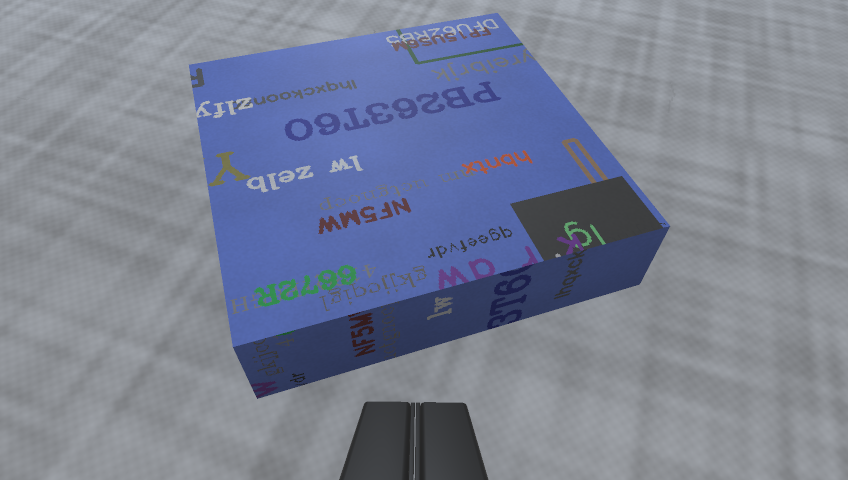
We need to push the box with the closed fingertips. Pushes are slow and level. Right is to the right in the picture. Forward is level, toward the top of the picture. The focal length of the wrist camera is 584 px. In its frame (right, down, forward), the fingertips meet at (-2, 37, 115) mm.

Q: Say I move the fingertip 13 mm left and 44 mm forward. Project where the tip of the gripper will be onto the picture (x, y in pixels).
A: (364, 254)

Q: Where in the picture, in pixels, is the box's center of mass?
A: (400, 168)

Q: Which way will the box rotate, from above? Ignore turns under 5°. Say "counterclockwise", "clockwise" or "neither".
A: clockwise
